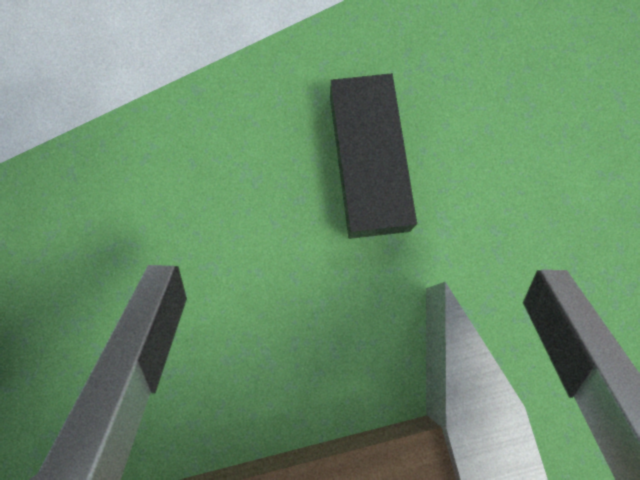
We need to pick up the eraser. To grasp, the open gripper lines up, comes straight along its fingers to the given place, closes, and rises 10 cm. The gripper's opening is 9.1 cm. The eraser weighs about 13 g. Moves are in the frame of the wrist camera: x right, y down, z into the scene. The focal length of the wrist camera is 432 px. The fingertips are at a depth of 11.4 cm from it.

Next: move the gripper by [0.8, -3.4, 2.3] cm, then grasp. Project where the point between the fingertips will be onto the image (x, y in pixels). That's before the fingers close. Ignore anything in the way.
[376, 169]

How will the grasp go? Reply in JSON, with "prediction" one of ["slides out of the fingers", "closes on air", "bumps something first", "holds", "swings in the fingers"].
{"prediction": "closes on air"}
